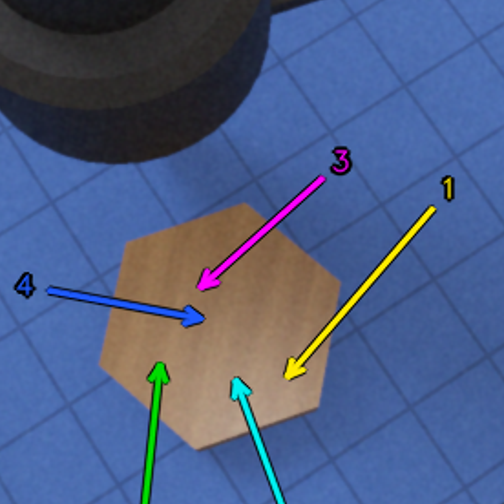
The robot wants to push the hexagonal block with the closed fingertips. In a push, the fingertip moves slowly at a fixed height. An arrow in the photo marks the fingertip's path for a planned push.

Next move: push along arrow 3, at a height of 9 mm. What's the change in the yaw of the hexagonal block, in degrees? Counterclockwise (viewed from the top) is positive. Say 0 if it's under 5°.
23
